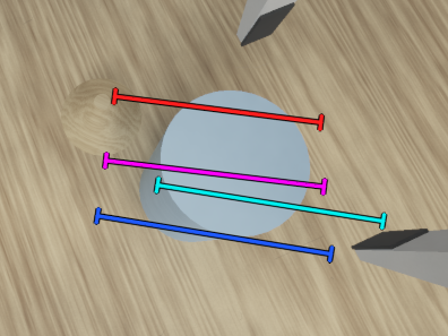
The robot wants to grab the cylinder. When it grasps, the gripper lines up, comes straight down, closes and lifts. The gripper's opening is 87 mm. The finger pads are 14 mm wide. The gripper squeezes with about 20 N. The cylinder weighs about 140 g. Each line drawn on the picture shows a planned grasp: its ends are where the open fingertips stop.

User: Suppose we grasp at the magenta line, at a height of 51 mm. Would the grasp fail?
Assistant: No
